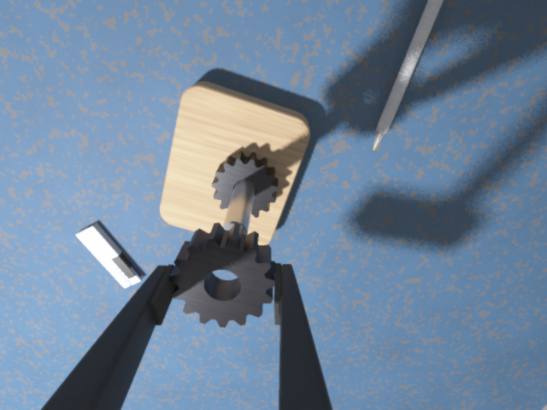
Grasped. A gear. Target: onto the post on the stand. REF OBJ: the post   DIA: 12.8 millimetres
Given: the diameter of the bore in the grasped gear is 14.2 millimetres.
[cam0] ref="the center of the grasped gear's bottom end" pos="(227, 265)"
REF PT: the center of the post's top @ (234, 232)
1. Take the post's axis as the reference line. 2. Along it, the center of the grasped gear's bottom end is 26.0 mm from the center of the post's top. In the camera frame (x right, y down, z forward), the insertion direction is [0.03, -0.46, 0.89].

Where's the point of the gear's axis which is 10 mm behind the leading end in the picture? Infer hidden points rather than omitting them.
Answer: (223, 279)
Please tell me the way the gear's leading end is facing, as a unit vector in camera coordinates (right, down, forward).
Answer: [0.01, -0.38, 0.93]
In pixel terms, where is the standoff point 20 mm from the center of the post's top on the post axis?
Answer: (228, 257)
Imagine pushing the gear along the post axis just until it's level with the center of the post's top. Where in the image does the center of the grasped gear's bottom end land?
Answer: (235, 233)
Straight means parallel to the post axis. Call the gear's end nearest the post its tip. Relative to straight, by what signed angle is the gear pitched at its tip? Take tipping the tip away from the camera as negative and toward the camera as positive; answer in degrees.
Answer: -5°
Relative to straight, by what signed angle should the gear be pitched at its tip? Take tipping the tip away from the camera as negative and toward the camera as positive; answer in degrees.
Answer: +5°
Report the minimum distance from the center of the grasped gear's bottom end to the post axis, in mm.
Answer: 0.4
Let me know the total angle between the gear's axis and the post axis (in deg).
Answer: 5
